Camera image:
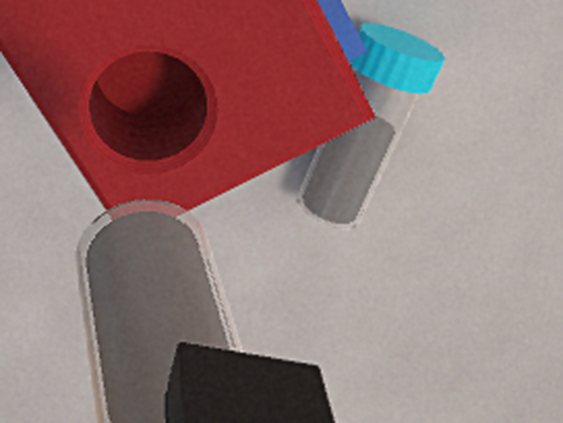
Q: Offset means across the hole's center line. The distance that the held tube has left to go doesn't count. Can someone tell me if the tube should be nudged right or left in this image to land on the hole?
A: It should be nudged right.

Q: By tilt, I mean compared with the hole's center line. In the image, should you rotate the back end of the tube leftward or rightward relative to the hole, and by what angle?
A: Leftward, 7.7°

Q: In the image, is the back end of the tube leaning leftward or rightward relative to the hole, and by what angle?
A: Rightward, 7.7°

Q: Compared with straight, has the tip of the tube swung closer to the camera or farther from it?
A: closer

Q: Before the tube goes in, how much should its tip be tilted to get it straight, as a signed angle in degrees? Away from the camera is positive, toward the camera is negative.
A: +6.2°

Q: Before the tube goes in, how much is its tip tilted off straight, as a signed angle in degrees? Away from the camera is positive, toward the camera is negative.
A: -6.2°
